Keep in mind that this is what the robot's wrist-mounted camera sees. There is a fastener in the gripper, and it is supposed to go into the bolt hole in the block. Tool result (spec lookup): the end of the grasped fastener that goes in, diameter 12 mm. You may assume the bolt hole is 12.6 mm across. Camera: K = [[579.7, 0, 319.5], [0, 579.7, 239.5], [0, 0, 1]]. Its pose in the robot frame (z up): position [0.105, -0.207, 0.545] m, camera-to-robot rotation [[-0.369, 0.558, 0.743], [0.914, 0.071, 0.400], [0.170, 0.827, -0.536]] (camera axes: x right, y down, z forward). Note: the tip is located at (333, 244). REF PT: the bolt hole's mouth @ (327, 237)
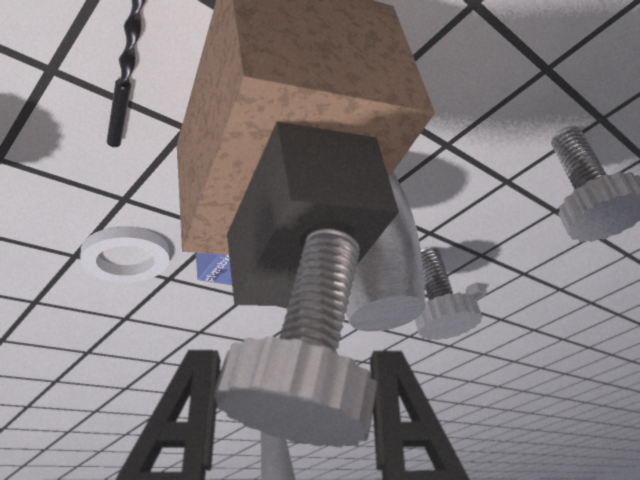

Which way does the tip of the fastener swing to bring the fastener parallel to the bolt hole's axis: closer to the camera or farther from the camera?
Closer
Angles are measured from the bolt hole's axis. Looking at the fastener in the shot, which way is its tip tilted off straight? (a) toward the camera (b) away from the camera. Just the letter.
b
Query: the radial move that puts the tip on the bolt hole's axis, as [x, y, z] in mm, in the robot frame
[4.8, 1.6, 0.0]
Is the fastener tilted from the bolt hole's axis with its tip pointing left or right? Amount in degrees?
Right, 21.7 deg
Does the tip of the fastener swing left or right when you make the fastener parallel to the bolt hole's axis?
Left
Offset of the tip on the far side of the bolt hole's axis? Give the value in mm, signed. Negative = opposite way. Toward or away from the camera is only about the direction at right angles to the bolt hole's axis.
-5.0
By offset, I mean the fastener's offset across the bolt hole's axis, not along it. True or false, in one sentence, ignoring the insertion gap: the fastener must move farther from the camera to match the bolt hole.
True, it must move farther from the camera.
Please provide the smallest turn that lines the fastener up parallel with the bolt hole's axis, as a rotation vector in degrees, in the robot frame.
[-21, -7, 0]
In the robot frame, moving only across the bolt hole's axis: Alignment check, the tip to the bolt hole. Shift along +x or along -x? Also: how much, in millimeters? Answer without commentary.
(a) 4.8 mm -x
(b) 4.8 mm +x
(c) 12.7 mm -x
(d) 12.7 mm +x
b
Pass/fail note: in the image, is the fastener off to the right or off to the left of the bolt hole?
Off to the right
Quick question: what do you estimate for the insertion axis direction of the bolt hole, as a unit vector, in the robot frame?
[0.00, 0.00, -1.00]
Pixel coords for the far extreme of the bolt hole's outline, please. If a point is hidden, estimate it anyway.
(330, 251)
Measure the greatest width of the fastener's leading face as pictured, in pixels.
53 px
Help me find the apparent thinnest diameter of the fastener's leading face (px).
29 px
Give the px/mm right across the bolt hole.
4.4
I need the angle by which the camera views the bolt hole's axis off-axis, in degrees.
57.5 deg
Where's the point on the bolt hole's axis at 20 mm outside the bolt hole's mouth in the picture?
(344, 316)
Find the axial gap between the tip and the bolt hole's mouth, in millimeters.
5.1 mm
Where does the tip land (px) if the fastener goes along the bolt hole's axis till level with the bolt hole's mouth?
(328, 224)
